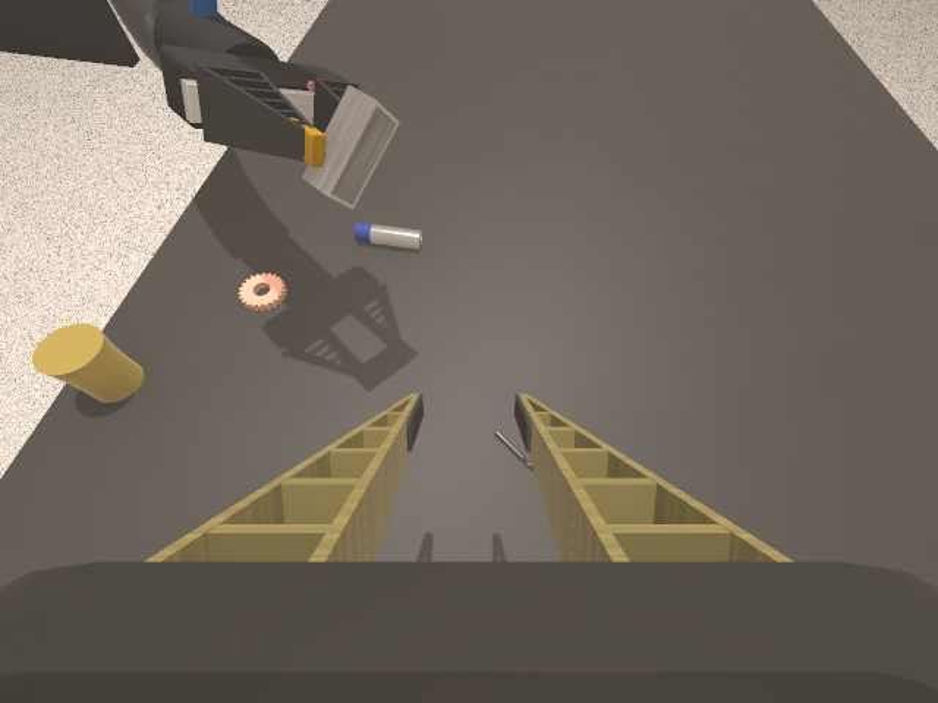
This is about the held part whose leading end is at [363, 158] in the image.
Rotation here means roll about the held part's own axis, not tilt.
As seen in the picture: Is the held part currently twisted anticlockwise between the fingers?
No
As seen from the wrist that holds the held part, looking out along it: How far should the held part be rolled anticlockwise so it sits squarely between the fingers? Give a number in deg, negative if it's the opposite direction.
-29
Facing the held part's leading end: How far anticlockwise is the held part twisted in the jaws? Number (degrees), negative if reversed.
-29
